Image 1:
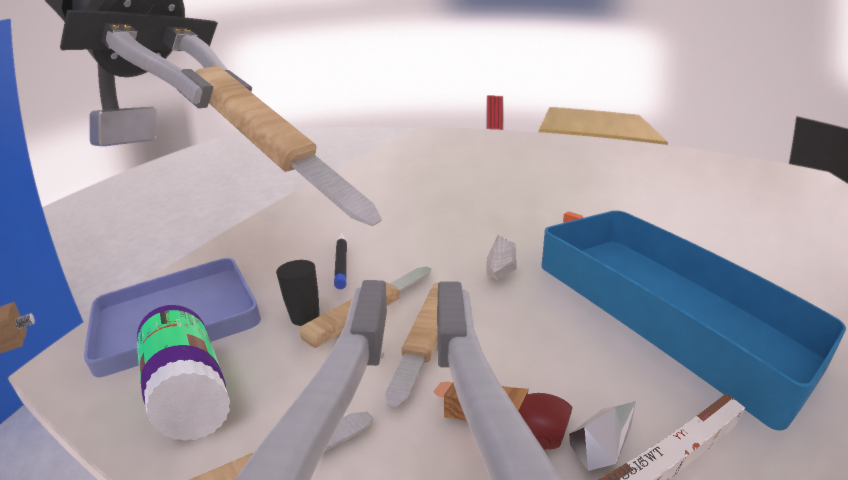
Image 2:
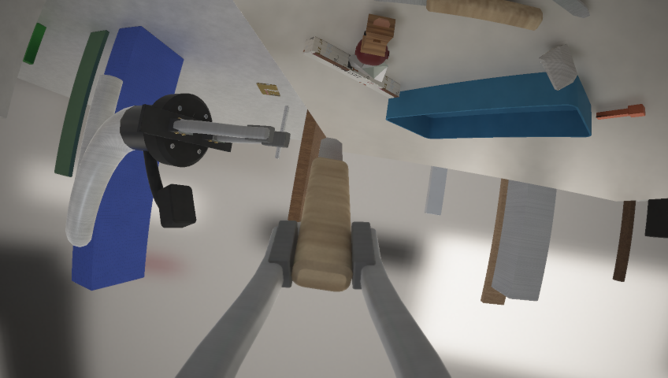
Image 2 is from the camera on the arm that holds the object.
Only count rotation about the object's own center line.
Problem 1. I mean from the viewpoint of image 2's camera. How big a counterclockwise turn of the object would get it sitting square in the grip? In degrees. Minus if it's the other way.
10
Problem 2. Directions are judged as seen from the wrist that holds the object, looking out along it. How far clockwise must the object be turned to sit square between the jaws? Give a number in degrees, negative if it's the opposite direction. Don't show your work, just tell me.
-10
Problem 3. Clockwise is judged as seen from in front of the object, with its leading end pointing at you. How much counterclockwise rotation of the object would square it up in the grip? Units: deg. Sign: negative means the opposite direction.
-10
